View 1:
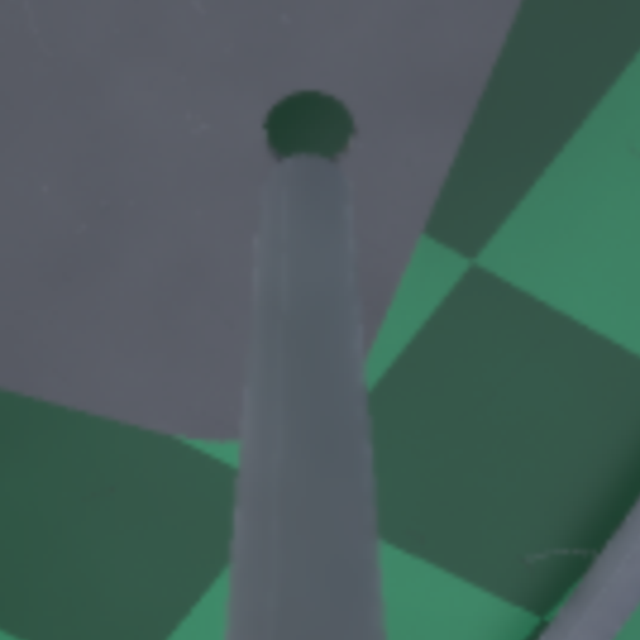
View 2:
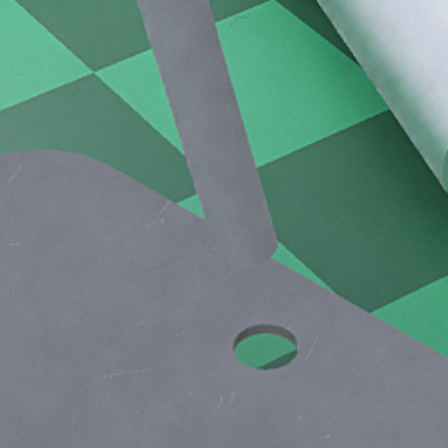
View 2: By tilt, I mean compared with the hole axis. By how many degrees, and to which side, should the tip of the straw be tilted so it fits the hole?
13° to the left
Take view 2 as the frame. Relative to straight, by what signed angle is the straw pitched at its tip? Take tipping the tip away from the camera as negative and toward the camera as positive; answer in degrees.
+5°
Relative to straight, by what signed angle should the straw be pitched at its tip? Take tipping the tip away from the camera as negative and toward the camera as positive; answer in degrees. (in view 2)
-5°
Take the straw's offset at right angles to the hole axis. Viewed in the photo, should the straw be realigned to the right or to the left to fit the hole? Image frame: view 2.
Right
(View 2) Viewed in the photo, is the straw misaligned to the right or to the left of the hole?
Left
